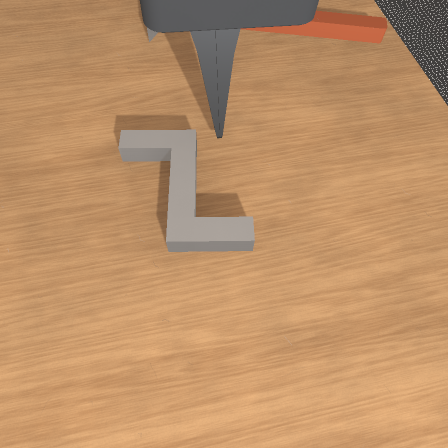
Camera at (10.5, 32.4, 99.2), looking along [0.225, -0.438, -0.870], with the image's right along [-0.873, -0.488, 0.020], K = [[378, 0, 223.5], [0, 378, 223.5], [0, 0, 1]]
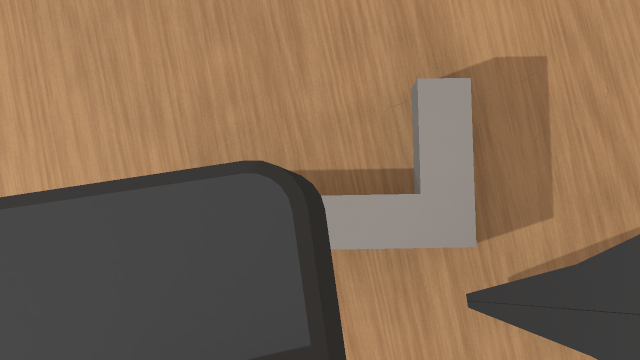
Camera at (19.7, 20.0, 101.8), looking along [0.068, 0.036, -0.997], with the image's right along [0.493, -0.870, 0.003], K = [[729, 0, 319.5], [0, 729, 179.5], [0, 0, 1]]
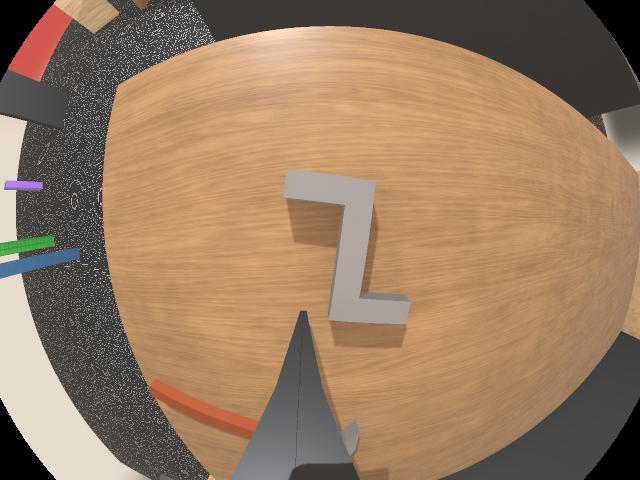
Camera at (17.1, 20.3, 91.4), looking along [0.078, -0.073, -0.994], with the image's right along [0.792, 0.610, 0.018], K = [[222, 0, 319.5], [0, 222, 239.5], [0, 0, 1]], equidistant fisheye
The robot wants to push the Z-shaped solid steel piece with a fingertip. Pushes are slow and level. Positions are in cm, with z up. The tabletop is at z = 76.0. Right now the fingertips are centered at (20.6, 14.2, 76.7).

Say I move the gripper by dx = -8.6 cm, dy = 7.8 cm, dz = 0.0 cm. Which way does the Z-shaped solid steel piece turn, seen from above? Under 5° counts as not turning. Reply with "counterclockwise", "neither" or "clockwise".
neither

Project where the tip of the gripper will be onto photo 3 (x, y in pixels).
(272, 153)
